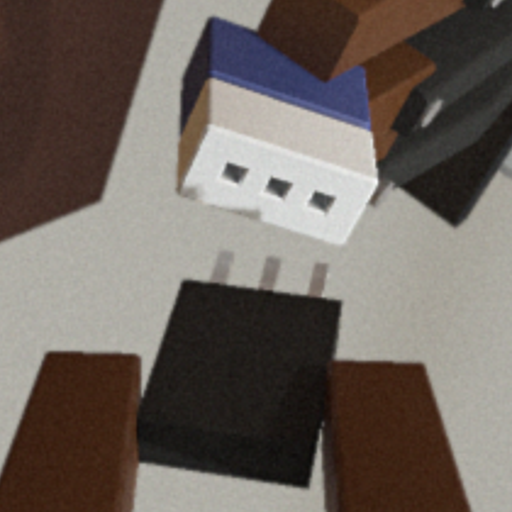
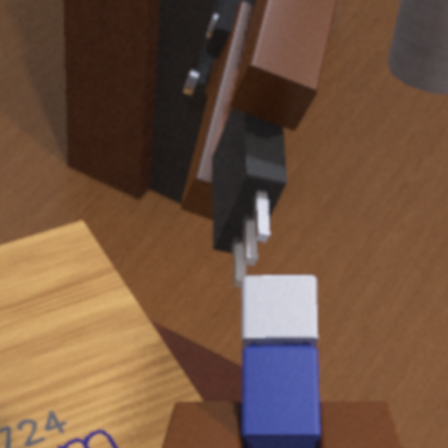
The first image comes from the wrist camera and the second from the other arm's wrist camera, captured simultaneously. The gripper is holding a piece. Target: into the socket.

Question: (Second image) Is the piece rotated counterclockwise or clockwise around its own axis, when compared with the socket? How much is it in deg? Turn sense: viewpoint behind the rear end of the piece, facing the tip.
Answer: 20.0° counterclockwise
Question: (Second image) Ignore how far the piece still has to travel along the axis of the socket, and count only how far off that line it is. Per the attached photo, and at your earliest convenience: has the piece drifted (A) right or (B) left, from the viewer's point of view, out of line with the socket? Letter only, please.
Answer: B
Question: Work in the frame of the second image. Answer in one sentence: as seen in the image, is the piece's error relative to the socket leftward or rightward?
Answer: Its error is leftward.
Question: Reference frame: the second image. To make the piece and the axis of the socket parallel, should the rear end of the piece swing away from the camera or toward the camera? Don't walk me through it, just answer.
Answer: toward
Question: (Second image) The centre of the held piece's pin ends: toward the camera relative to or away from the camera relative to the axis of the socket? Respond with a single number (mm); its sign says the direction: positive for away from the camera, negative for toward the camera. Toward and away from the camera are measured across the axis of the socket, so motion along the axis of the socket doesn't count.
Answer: -1.2
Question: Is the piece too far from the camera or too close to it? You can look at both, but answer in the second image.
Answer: Too close to the camera, by 1.2 mm.
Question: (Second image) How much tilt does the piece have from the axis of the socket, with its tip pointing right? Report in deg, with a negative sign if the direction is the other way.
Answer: 1.8
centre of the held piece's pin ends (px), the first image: [273, 262]
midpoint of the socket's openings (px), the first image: [276, 189]
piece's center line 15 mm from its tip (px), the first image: [249, 351]
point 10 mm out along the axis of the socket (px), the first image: [278, 246]
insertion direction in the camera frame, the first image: [0.04, -0.68, 0.73]
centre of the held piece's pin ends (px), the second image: [250, 261]
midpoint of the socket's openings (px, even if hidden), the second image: [278, 311]
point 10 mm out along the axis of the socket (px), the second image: [277, 251]
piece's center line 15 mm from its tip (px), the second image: [247, 187]
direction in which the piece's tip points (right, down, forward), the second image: [0.00, 0.83, -0.55]
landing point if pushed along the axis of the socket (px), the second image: [250, 307]
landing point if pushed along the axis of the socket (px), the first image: [272, 219]
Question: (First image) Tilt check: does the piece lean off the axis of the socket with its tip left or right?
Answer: right
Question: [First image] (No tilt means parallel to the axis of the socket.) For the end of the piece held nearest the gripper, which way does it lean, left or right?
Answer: left
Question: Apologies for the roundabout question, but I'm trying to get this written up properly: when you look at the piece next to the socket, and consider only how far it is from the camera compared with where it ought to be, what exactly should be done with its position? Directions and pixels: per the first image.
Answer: Move it closer to the camera
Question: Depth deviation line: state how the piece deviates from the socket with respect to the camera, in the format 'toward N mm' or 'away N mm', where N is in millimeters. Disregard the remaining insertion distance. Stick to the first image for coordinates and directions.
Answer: away 4.0 mm
